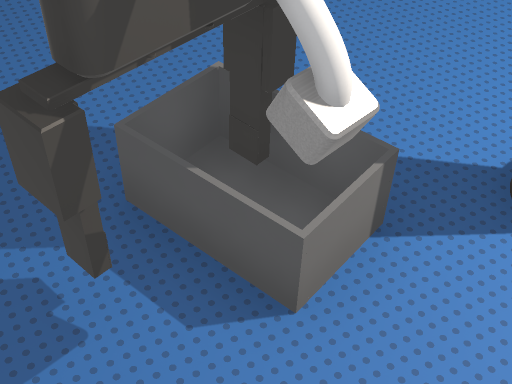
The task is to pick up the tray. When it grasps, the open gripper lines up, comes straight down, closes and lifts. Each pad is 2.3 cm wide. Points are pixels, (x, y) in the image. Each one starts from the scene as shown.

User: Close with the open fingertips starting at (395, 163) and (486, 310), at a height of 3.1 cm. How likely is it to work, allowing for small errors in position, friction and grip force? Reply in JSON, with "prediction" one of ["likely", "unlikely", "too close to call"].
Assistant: {"prediction": "unlikely"}

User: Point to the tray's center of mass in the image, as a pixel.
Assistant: (253, 183)

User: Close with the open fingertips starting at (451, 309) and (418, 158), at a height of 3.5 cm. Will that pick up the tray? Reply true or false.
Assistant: false

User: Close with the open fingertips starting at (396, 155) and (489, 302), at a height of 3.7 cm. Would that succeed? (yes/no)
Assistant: no

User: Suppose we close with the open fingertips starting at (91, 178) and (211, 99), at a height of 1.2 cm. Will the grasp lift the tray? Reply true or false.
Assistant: false
